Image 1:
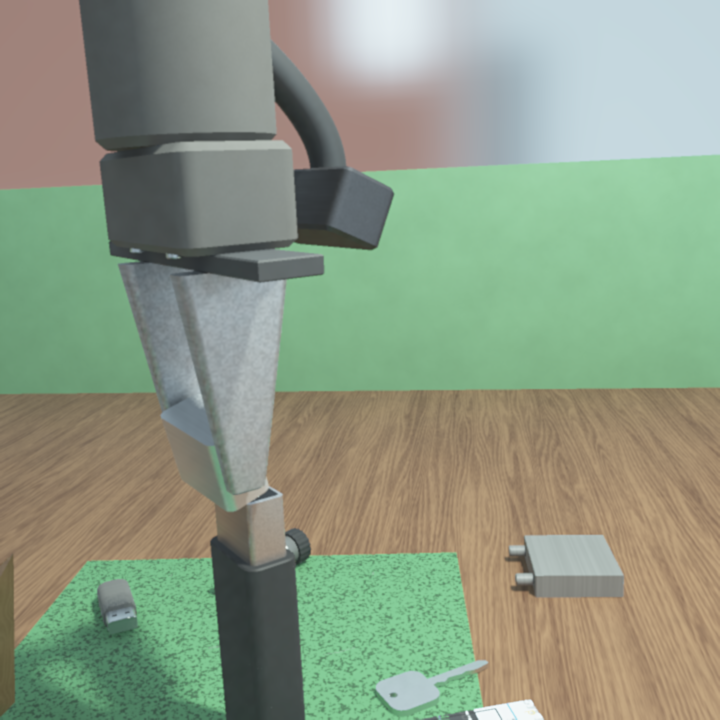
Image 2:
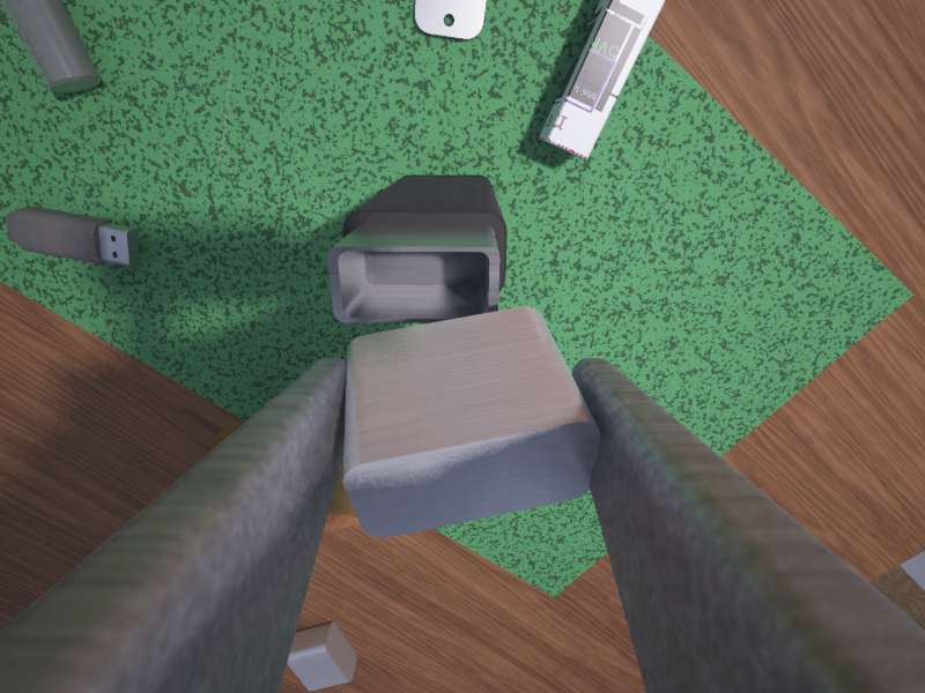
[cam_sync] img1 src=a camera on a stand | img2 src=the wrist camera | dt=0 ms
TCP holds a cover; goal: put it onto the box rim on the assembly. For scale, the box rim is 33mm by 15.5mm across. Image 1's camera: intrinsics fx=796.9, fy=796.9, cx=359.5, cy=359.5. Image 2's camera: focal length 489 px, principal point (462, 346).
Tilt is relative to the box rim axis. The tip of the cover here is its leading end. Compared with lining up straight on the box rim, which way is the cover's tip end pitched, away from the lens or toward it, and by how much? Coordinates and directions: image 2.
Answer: Toward the lens, 13°
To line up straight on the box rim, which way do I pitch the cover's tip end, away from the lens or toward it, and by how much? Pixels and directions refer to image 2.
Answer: Away from the lens, 13°
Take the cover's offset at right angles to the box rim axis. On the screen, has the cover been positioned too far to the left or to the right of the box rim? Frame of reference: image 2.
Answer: It has been positioned too far to the right.
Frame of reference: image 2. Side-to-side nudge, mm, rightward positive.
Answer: -9.5 mm
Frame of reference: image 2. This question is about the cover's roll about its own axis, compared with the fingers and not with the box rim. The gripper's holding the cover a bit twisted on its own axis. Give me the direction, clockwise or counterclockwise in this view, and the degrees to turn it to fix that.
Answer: Clockwise, 6°
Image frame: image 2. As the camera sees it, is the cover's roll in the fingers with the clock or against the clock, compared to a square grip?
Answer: against the clock
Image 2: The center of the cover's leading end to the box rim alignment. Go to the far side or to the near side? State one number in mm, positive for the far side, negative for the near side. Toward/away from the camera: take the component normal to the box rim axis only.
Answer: -10.4
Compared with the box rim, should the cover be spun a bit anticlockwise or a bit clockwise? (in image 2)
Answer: clockwise
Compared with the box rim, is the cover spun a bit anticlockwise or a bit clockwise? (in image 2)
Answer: anticlockwise
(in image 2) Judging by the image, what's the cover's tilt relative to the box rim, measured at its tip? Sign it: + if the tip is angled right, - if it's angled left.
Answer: -13°
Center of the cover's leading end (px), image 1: (224, 482)
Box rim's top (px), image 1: (246, 488)
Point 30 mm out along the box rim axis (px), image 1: (240, 413)
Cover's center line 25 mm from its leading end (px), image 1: (207, 426)
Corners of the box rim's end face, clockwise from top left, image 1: (210, 481), (245, 472), (284, 495), (247, 505)
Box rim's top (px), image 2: (414, 286)
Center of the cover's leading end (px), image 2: (449, 359)
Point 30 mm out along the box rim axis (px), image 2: (391, 349)
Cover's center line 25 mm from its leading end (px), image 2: (472, 464)
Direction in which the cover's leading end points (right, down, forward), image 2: [-0.16, -0.62, 0.77]
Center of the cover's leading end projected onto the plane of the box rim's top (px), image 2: (451, 343)
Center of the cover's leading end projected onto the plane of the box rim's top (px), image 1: (225, 501)
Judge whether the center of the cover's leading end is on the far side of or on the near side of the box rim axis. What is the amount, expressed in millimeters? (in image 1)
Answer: Near side, 11.4 mm
